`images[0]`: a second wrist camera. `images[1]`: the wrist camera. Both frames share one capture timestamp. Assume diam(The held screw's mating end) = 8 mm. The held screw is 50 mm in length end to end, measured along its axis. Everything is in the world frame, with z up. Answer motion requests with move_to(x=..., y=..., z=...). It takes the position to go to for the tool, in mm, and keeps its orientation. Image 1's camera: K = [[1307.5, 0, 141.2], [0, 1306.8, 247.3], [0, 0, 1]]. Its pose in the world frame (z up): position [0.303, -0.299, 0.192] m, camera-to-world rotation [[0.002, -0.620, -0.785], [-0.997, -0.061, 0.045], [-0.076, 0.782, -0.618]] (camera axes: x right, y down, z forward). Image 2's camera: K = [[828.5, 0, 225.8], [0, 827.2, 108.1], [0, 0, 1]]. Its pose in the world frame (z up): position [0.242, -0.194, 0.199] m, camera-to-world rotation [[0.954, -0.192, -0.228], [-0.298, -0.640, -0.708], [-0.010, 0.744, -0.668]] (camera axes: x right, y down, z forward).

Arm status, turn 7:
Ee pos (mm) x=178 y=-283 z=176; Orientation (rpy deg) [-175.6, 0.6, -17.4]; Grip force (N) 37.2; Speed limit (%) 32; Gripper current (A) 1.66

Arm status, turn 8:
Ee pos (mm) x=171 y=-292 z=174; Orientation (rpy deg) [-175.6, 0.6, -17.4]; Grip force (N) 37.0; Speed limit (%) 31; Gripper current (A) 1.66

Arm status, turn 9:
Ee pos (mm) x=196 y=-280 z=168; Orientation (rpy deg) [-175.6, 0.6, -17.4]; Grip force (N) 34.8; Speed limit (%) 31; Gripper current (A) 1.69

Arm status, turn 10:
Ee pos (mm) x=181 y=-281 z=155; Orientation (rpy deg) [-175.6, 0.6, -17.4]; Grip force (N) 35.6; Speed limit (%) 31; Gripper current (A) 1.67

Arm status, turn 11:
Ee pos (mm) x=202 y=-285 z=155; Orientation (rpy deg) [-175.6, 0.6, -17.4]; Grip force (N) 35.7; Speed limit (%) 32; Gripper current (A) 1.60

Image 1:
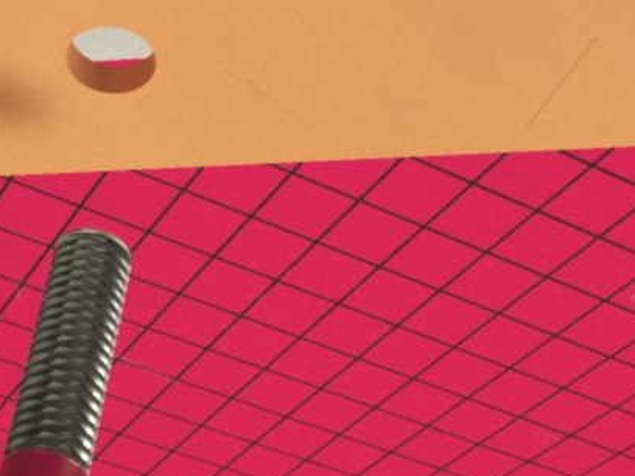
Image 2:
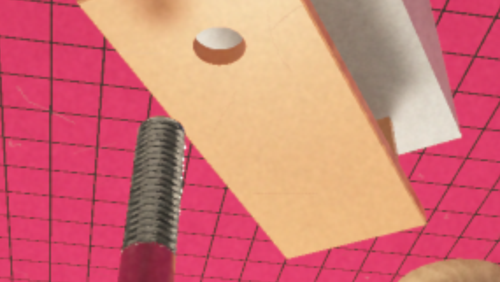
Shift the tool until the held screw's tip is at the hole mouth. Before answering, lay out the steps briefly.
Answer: Now at x=202 y=-285 z=155
Move by x=9 y=0 z=-17
x: 202 + 9 = 211
y: -285 + 0 = -285
z: 155 - 17 = 138
So: move_to(x=211, y=-285, z=138)

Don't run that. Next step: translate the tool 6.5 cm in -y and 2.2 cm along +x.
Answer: move_to(x=224, y=-350, z=155)

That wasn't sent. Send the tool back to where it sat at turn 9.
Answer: move_to(x=196, y=-280, z=168)
